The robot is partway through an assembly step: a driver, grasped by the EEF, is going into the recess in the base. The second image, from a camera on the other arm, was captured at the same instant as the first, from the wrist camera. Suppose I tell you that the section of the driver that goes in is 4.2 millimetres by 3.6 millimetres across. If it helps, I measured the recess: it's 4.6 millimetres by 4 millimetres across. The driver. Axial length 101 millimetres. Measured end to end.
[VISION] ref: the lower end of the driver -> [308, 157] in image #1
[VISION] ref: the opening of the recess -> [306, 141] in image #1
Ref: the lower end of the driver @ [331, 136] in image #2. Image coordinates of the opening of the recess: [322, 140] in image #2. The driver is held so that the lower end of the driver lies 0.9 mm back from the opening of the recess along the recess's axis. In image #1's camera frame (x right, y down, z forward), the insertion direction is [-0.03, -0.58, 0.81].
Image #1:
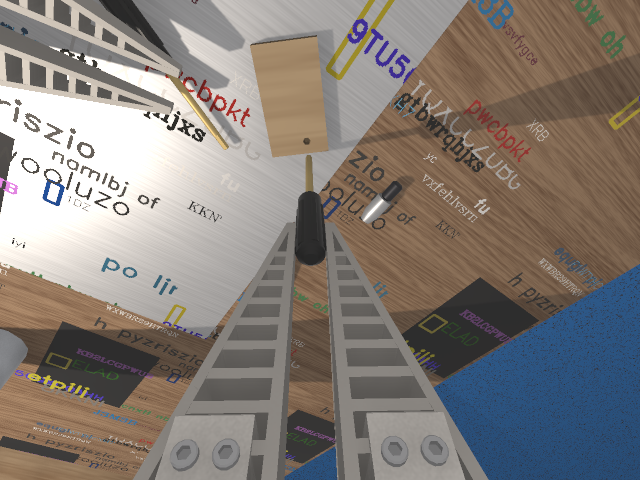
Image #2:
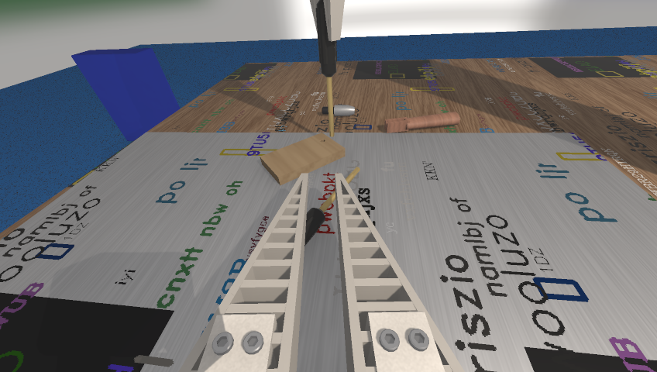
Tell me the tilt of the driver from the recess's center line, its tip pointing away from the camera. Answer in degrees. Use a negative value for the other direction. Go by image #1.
-1
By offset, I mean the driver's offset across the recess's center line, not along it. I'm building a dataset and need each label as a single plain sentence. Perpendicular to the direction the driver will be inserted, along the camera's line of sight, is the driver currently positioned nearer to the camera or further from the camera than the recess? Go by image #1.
It is positioned further from the camera.
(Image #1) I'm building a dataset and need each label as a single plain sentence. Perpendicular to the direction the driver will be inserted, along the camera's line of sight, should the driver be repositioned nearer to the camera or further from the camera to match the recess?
It should be repositioned nearer to the camera.
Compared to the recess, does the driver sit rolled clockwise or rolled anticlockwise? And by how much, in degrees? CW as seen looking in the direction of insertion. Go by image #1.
Unclear from this view: somewhere between 17° clockwise and 18° anticlockwise. I'd look again from closer, or from another side.
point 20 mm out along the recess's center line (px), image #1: [306, 153]
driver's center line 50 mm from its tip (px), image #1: [309, 196]
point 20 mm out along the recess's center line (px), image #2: [320, 119]
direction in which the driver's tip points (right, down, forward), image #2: [0.05, 0.77, 0.64]
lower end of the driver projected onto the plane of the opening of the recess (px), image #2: [332, 136]
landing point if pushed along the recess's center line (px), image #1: [308, 157]
